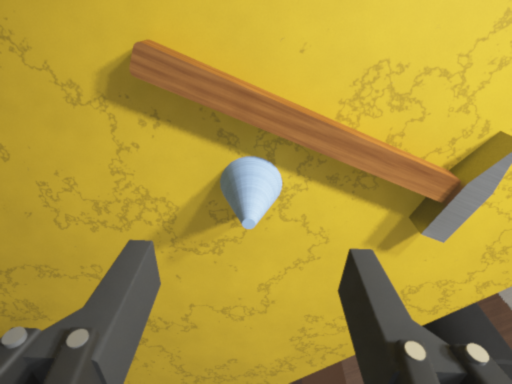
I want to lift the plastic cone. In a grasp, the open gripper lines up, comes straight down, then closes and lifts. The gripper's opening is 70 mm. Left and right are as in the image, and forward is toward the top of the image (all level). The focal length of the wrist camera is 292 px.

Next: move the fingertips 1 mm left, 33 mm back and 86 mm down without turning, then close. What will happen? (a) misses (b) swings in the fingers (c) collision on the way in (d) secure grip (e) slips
d

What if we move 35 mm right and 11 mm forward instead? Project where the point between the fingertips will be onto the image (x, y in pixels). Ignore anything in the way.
[348, 246]

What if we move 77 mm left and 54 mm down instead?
[111, 190]

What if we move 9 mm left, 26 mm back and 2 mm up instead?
[229, 315]

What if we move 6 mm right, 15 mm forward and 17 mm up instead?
[266, 273]

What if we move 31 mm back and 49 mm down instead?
[253, 243]

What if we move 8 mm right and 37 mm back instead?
[269, 327]

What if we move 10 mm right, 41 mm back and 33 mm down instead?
[270, 275]
